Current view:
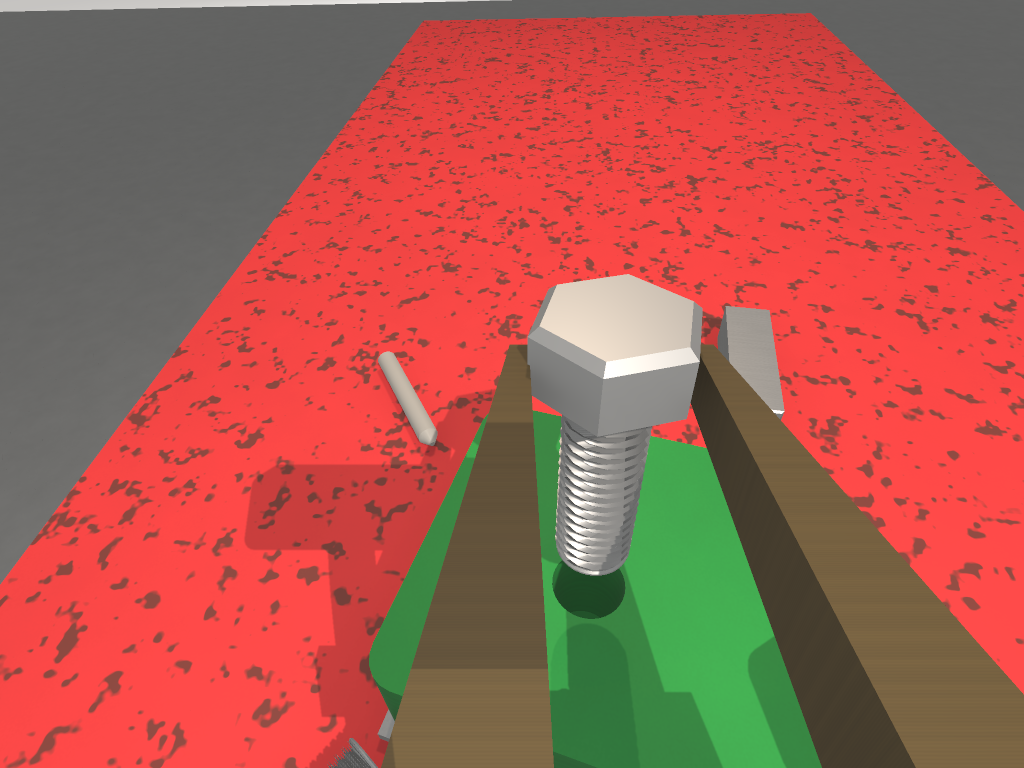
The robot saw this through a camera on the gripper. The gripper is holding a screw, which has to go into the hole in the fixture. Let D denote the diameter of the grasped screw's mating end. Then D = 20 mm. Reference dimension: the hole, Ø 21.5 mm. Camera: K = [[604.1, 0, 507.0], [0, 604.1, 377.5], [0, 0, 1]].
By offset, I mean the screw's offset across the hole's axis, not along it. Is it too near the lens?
Yes
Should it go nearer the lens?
No
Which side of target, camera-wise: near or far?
Near.
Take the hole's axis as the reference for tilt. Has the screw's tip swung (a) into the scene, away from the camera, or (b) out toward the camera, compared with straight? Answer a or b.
b
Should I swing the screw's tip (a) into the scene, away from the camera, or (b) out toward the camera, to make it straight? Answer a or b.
a
